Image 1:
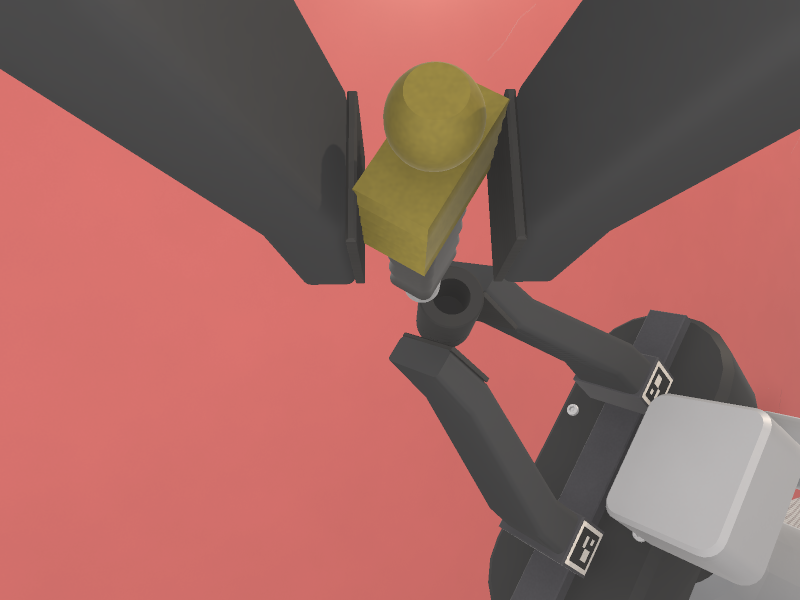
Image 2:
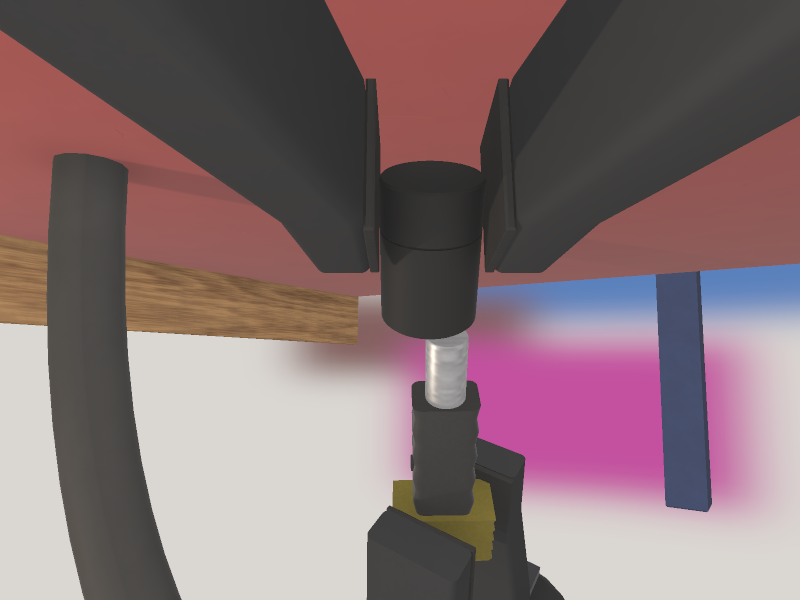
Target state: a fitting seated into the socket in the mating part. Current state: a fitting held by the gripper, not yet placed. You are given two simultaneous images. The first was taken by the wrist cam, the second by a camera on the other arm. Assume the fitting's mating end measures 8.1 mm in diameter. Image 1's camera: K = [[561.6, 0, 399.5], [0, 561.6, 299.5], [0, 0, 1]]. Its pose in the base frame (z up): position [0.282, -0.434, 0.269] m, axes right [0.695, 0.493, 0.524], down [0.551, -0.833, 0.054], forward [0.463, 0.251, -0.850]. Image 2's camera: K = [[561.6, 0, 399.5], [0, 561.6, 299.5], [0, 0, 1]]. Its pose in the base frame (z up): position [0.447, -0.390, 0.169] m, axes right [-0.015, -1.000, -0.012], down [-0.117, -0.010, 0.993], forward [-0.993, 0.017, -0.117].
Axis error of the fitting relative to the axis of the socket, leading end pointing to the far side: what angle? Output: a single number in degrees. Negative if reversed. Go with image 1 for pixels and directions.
1

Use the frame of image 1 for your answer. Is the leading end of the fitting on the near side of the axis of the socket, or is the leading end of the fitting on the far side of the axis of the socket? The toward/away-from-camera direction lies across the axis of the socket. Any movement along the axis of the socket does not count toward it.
near side

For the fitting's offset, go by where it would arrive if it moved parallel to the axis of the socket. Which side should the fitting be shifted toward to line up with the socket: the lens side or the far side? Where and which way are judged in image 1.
the far side

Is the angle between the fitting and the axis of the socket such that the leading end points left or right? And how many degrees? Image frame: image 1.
right, 1°
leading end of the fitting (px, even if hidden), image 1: (421, 286)
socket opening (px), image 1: (451, 296)
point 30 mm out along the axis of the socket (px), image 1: (465, 249)
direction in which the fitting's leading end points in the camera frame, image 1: [0.01, 0.28, 0.96]
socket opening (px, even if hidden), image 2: (428, 314)
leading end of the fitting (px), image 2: (447, 335)
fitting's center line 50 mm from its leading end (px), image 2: (442, 514)
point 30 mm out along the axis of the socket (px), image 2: (424, 444)
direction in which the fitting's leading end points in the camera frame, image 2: [-0.02, -0.86, -0.51]
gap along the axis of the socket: 0.008 m
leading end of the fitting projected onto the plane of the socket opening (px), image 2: (449, 295)
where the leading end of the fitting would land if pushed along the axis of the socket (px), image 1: (420, 297)

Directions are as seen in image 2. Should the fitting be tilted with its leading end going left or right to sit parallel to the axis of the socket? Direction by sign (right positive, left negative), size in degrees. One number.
1

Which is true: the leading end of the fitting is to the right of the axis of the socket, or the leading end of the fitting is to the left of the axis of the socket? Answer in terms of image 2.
right
